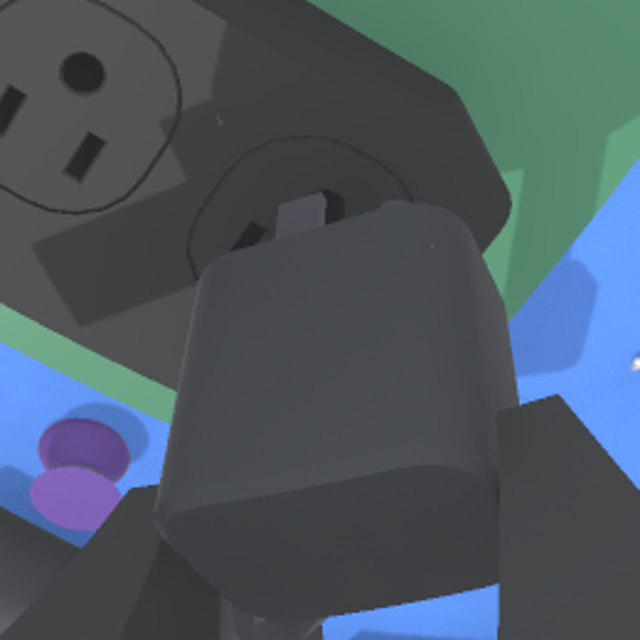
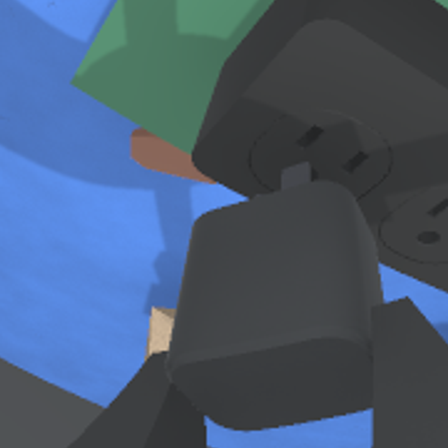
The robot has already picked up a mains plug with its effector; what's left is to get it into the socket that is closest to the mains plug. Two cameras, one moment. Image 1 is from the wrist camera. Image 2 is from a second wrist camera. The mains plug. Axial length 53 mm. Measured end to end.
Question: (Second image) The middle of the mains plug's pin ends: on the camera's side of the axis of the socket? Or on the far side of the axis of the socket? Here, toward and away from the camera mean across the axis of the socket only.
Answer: Far side
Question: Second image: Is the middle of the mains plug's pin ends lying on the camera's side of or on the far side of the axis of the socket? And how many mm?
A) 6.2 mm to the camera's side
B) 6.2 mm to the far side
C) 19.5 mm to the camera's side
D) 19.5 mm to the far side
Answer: B
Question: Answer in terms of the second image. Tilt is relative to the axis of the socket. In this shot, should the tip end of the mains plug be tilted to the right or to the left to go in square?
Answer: It should be tilted to the right.
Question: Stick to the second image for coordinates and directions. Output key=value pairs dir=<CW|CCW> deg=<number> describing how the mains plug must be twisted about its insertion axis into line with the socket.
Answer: dir=CCW deg=33.3
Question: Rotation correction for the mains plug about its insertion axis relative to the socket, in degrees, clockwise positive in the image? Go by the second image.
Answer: -33.3
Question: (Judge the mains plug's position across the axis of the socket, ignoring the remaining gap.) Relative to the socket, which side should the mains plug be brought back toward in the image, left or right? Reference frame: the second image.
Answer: Right
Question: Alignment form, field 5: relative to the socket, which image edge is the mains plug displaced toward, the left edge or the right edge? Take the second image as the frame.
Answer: Left edge
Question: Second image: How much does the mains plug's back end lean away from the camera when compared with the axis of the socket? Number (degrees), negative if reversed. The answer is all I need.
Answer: -10.4
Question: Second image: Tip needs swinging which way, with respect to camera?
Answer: Toward the camera.
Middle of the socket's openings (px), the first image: [302, 239]
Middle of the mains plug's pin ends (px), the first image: [355, 223]
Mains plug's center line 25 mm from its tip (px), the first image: [352, 355]
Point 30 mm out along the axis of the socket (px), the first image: [318, 366]
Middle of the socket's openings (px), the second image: [319, 162]
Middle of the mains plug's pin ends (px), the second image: [285, 193]
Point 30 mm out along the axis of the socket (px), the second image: [304, 271]
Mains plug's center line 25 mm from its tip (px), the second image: [284, 271]
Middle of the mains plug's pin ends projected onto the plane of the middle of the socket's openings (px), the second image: [288, 176]
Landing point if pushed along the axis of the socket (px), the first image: [351, 204]
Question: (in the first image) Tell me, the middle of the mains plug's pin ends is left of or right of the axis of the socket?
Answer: Right
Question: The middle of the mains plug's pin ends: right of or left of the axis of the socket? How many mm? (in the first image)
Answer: 7.7 mm right
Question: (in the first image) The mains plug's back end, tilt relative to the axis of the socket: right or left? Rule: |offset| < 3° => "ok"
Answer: Left
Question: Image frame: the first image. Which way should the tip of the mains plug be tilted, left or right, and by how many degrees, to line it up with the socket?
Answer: Left, 8.1 degrees
